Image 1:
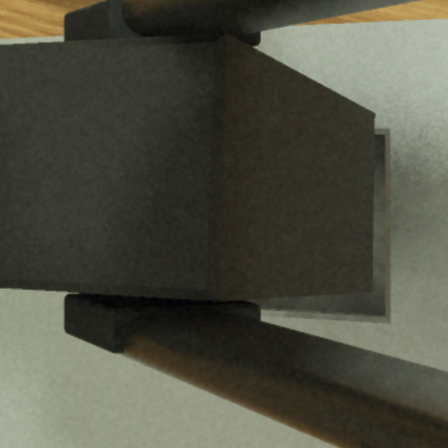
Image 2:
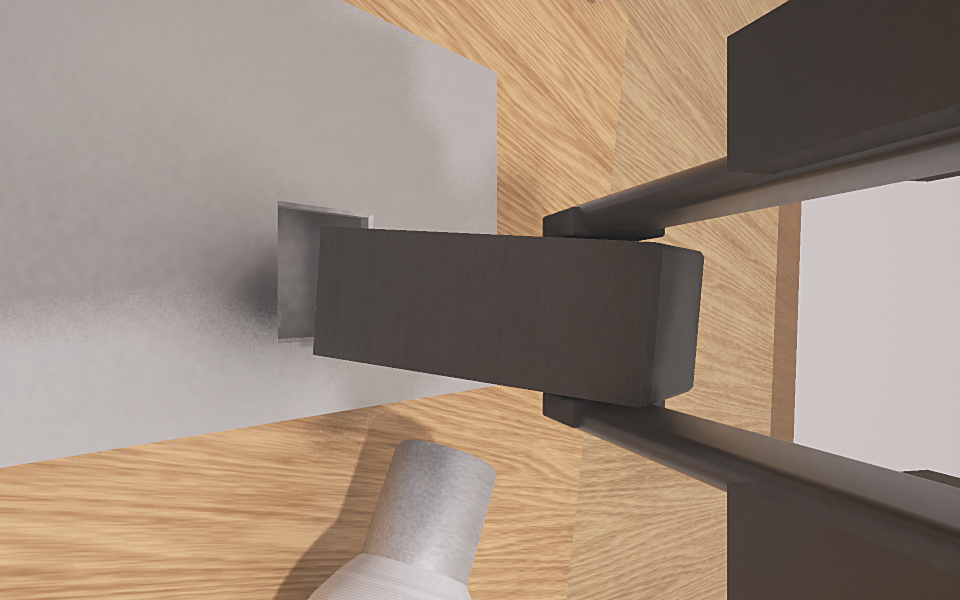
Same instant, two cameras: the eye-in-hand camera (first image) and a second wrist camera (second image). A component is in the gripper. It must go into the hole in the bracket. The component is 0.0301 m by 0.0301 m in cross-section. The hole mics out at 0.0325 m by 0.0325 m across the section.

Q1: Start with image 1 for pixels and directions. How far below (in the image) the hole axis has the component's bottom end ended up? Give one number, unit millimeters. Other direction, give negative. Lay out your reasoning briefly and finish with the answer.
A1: Tip at (286, 201), hole at (291, 223)
Gap along the axis ≈ 10.5 mm
Pushed straight in, it lands at (299, 199)
Its miss has a component of 24.6 px up in the image
Scale that way ≈ 5.48 px/mm
Offset = 24.6 / 5.48 = 4.5 mm
So: -4.5
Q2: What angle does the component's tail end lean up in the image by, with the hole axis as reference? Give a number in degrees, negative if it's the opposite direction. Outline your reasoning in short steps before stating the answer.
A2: Tip at (286, 201)
50 mm back along its center line: (189, 182)
If it were straight, that would be at (205, 213)
The difference has a component of 30.8 px up in the image
At about 7.17 px/mm, that's 30.8 / 7.17 = 4.3 mm
Its tail end leans asin(4.3 / 50) = 5° that way, so its tip points down in the image
So: +5
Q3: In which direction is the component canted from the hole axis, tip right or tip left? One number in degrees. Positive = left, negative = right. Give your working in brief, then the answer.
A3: Tip at (286, 201)
50 mm back along its center line: (189, 182)
If it were straight, that would be at (205, 213)
The difference has a component of 15.9 px left
At about 6.99 px/mm, that's 15.9 / 6.99 = 2.3 mm
Its tail end leans asin(2.3 / 50) = 3° that way, so its tip points right
So: -3
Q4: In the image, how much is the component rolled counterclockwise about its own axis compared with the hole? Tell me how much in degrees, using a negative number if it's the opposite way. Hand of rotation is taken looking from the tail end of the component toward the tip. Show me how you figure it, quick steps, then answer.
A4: Across its tip, its midline runs from (284, 280) to (288, 122)
Matched to the hole, that would run from (284, 280) to (288, 122)
So it's rolled about 0°
So: 0
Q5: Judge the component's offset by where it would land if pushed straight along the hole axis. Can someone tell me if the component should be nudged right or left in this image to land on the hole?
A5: It should be nudged left.
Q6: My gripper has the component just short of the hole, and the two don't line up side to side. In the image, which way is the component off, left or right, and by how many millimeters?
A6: Right, 1.4 mm
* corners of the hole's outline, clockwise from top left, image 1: (205, 135), (384, 134), (384, 317), (205, 307)
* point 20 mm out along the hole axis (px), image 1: (265, 229)
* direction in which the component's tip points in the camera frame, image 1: [0.49, 0.09, 0.87]
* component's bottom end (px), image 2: (355, 291)
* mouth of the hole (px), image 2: (329, 274)
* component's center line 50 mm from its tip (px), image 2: (532, 309)
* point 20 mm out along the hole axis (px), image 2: (387, 272)
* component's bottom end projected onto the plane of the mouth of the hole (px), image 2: (325, 291)
